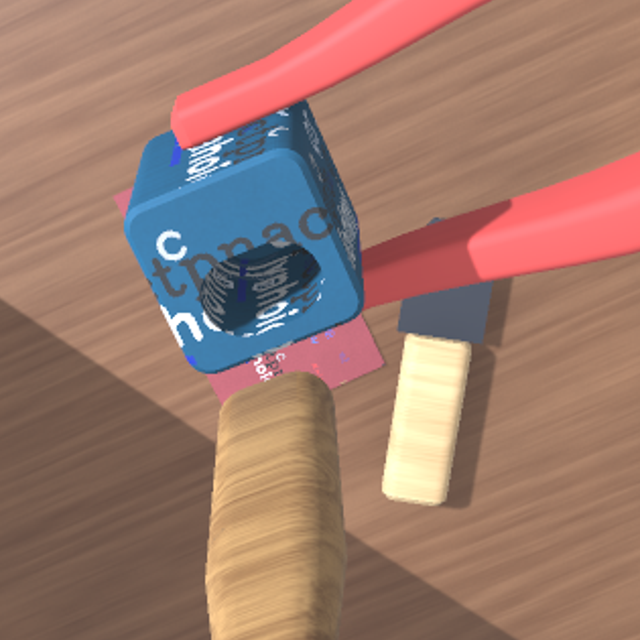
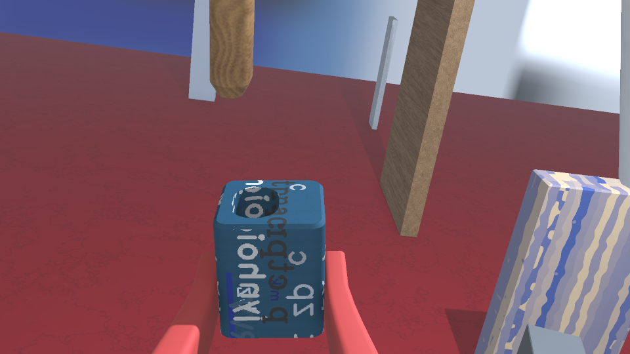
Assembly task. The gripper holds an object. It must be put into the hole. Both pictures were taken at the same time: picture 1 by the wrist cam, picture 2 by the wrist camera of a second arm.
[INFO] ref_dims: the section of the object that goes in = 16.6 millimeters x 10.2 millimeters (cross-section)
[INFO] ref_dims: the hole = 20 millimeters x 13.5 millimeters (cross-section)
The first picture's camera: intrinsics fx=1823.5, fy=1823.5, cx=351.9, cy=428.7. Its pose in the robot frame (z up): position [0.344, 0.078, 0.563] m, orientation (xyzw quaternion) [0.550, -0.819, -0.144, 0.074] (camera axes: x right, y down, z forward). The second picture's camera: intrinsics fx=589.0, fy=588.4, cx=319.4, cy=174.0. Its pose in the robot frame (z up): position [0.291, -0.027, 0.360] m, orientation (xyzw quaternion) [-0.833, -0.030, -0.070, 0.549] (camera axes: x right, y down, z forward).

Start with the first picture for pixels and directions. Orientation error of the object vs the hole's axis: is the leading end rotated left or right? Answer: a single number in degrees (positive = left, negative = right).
1
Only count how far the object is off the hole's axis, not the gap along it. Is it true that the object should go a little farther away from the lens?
No
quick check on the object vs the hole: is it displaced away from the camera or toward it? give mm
away from the camera, 4.4 mm
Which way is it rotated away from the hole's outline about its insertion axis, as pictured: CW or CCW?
CW
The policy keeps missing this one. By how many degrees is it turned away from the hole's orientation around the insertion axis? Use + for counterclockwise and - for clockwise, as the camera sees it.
-2°
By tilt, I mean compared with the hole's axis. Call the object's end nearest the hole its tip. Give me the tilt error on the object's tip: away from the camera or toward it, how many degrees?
Away from the camera, 4°
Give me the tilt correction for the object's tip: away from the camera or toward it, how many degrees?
Toward the camera, 4°
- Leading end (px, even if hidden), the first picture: (276, 403)
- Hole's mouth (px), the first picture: (261, 289)
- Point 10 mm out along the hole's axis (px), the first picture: (260, 313)
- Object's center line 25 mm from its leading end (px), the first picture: (276, 470)
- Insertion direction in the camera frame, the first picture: [-0.02, -0.43, 0.90]
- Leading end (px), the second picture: (231, 92)
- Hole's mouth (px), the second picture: (255, 201)
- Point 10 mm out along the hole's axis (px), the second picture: (254, 170)
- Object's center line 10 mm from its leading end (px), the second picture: (232, 55)
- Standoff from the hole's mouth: 32.9 mm
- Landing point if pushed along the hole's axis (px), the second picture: (237, 203)
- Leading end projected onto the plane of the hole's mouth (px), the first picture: (279, 315)
